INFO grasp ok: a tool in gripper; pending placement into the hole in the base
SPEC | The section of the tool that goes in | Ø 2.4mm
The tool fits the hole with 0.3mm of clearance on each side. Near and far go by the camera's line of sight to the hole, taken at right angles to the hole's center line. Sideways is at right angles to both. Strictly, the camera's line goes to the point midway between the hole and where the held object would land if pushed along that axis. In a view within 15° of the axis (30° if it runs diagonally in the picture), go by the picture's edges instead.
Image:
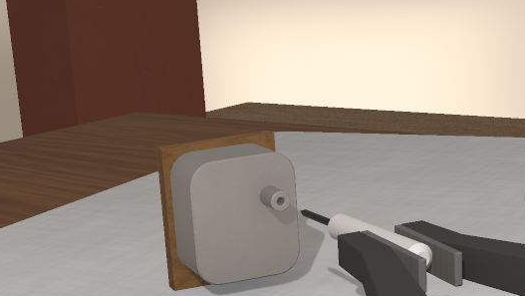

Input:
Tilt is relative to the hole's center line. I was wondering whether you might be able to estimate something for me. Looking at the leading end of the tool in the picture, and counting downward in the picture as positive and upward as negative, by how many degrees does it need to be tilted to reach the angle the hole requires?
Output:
-1.7°
